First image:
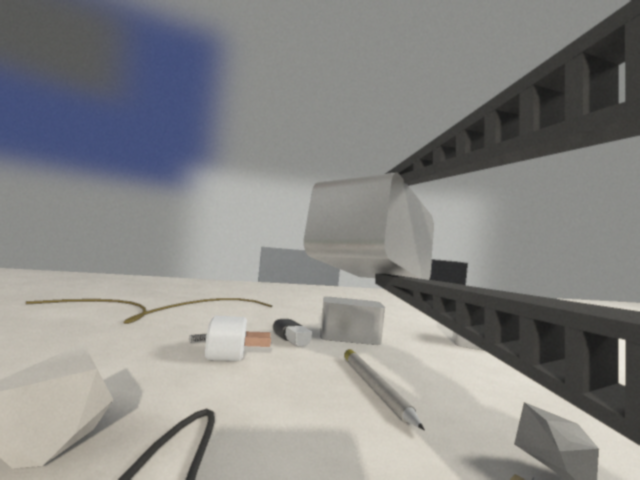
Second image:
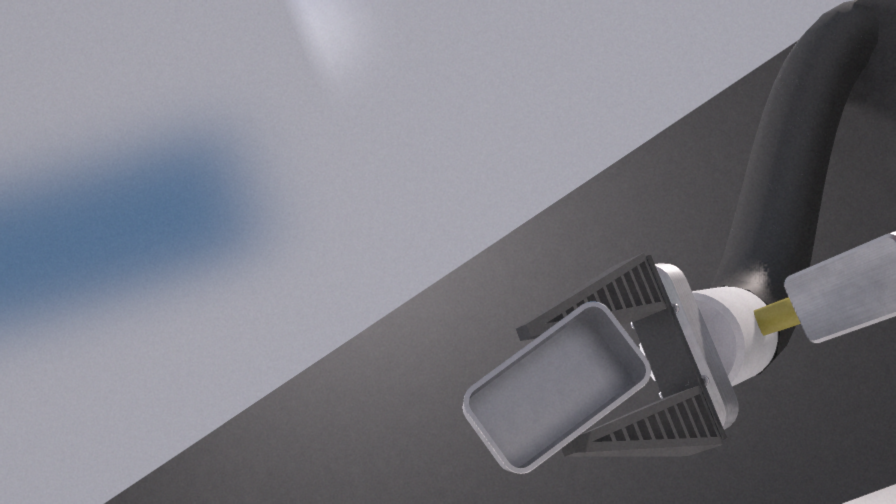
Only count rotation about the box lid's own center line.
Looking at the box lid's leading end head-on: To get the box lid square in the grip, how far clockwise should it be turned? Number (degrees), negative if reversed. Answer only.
16

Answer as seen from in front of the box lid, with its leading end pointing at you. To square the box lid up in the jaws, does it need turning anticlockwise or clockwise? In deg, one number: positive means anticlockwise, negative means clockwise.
-16

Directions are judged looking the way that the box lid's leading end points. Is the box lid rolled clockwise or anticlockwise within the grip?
clockwise

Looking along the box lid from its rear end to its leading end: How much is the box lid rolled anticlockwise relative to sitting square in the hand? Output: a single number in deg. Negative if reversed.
-16
